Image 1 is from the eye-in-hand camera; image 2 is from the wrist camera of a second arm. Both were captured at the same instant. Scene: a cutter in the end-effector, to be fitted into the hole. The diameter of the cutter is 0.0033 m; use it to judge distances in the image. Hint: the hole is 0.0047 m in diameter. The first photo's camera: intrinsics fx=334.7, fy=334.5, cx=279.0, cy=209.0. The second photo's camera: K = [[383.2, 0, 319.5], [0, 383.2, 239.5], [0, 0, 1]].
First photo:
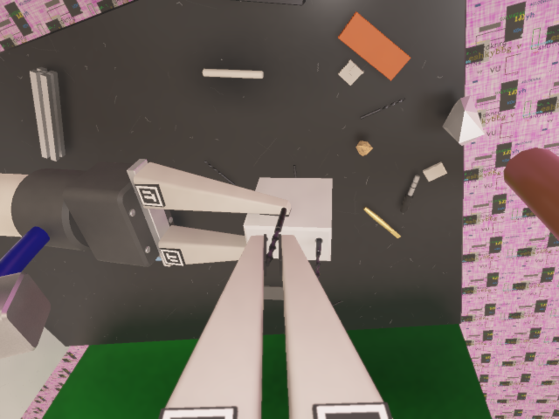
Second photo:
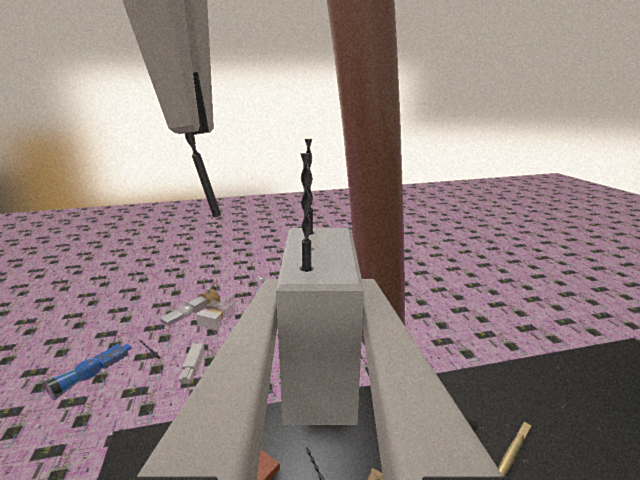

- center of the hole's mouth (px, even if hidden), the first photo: (291, 240)
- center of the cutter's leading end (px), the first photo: (284, 209)
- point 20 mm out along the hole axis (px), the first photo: (287, 263)
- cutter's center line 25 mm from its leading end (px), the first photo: (277, 231)
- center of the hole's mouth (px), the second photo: (308, 248)
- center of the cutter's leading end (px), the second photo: (217, 216)
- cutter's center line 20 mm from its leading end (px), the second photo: (199, 164)
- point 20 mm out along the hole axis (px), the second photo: (307, 198)
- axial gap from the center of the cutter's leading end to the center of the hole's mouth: 13.5 mm
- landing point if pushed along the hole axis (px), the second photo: (220, 249)
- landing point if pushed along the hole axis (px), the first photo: (287, 195)

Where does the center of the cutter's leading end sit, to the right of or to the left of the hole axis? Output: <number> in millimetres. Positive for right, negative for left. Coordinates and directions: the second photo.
-33.6

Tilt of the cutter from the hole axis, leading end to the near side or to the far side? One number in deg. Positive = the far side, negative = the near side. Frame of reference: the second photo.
-3

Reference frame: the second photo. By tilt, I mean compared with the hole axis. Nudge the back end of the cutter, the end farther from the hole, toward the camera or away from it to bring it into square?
Toward the camera

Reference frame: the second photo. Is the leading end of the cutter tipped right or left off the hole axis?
right

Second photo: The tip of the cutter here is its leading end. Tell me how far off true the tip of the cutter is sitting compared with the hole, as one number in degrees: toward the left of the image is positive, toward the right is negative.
-13°

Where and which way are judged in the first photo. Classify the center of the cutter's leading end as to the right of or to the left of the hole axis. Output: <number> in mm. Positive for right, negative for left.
-7.1
